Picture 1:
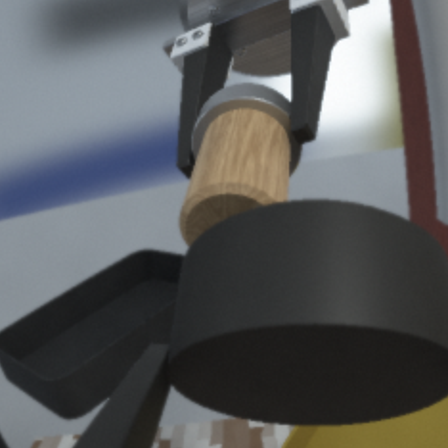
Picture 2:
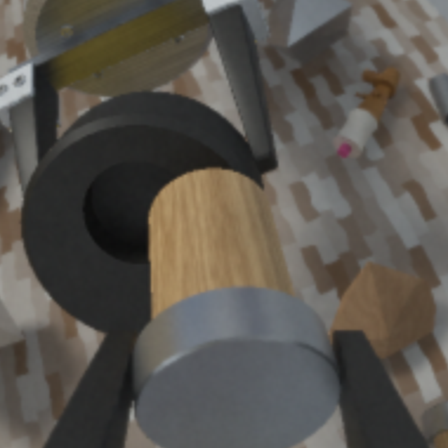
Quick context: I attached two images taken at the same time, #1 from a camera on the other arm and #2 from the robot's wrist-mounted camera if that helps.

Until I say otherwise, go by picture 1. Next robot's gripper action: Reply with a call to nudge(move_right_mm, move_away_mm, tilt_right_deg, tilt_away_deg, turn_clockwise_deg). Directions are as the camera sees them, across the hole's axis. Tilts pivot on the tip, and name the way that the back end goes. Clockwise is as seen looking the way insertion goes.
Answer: nudge(18.4, -5.1, -1, -15, 0)
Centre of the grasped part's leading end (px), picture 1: [231, 232]
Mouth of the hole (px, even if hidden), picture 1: [305, 263]
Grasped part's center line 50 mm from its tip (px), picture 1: [248, 137]
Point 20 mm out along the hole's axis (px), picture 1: [306, 197]
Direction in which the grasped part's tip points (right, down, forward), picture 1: [0.02, 0.67, -0.74]
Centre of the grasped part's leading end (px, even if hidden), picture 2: [209, 215]
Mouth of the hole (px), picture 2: [137, 214]
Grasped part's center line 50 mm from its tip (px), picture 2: [236, 386]
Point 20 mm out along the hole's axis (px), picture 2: [125, 249]
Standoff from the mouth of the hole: 11.1 mm
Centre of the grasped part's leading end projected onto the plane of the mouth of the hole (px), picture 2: [211, 197]
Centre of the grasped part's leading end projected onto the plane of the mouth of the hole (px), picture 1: [227, 270]
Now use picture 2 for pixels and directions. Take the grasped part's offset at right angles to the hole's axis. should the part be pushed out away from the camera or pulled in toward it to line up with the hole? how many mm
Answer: pushed out away from the camera, 8.7 mm
